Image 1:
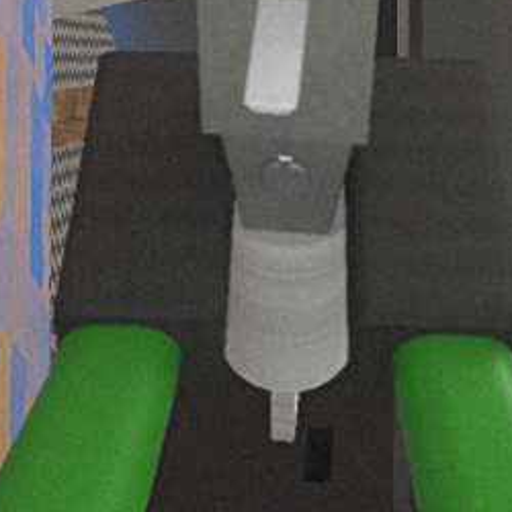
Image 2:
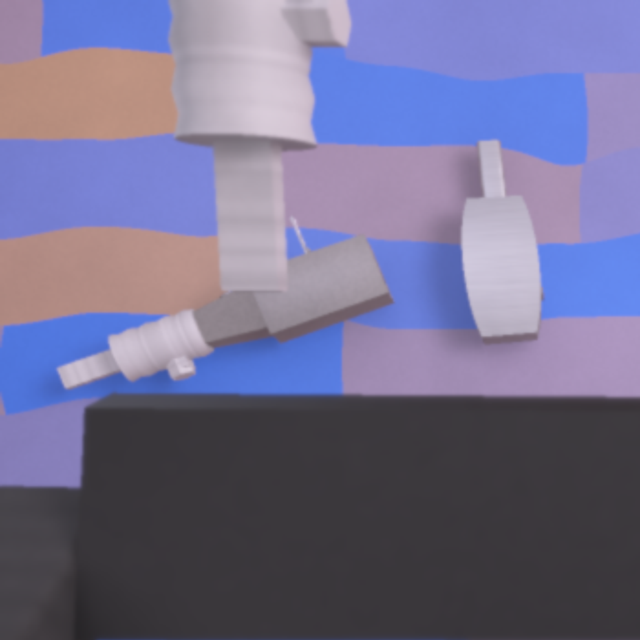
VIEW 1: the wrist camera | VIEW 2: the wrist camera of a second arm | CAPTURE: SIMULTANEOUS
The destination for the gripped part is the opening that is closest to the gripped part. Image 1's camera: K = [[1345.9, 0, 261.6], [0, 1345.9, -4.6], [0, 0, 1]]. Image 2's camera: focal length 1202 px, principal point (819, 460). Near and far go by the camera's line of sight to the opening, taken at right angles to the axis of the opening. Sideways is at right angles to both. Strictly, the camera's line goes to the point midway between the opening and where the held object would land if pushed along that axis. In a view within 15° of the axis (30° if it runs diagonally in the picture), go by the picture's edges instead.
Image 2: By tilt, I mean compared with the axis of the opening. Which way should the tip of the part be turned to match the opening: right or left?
Left

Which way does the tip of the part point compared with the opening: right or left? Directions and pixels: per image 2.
Right

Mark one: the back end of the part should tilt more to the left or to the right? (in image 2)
right

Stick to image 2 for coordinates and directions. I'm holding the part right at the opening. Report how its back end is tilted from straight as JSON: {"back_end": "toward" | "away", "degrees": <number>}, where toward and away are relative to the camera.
{"back_end": "toward", "degrees": 10}

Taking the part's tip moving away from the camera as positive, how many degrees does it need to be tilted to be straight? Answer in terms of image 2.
-10°

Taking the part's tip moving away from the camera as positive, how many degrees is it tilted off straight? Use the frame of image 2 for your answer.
10°

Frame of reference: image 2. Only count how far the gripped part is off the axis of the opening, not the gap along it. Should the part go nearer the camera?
Yes

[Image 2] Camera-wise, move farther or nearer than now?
Nearer

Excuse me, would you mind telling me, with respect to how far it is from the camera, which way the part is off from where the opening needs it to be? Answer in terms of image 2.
Too far from the camera

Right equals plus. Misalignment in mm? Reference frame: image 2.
-1 mm
